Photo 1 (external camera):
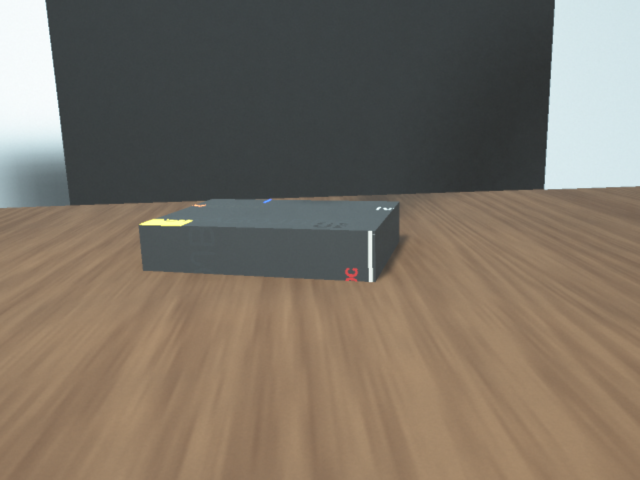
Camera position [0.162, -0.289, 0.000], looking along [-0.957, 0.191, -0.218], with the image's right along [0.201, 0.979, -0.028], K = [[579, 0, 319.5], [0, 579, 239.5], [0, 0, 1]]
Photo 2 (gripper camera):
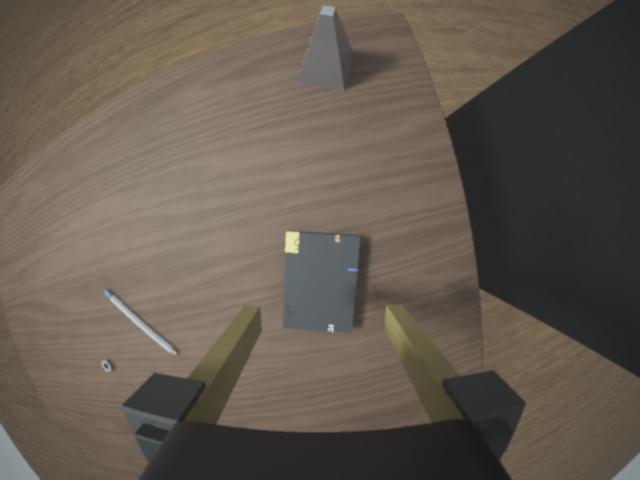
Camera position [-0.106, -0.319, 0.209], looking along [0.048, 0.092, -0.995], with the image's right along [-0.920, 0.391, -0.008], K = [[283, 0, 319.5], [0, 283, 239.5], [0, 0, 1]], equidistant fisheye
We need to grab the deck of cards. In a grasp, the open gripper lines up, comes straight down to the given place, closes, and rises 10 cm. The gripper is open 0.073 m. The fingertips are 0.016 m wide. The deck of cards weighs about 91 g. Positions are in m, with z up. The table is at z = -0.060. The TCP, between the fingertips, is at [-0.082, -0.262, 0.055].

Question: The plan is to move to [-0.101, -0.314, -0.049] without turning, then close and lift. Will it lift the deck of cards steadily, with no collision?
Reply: No
